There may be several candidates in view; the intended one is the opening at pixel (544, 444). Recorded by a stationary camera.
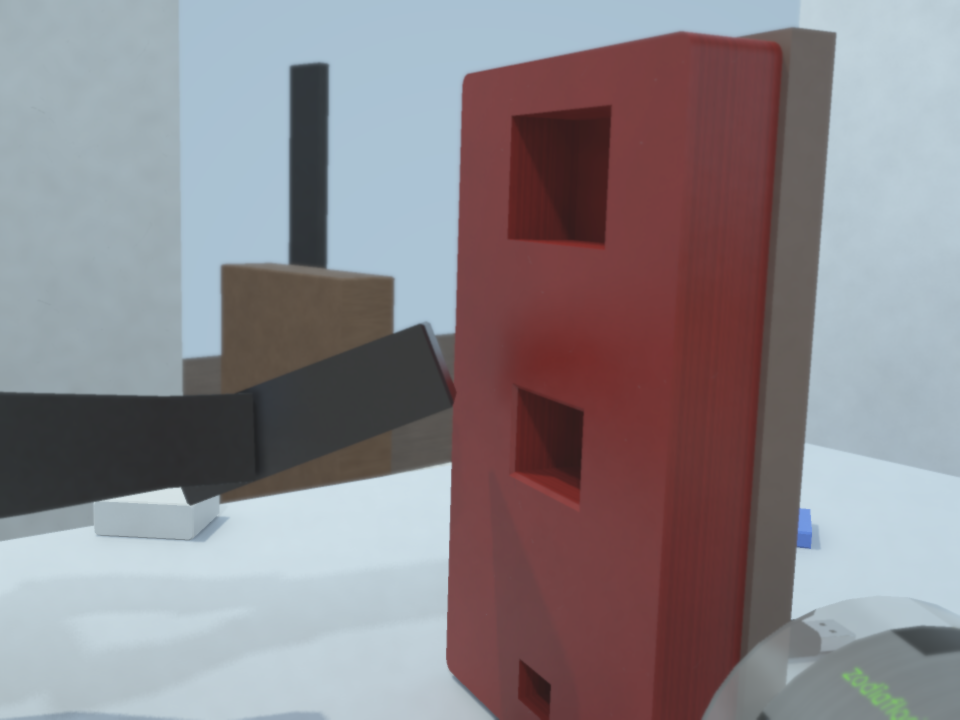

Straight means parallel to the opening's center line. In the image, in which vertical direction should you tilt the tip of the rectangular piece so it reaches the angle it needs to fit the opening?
Down

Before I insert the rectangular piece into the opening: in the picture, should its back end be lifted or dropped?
Lifted

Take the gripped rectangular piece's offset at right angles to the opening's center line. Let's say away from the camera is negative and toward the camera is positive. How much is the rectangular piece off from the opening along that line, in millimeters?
-18.8 mm

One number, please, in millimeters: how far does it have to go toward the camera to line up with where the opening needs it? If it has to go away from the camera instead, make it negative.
+18.8 mm

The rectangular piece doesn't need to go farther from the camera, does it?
No, it doesn't.

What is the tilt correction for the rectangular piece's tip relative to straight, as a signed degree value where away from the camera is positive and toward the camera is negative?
+28°

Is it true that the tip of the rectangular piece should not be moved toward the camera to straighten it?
Yes

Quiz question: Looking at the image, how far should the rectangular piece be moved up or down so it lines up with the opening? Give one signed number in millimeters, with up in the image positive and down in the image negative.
-20.4 mm
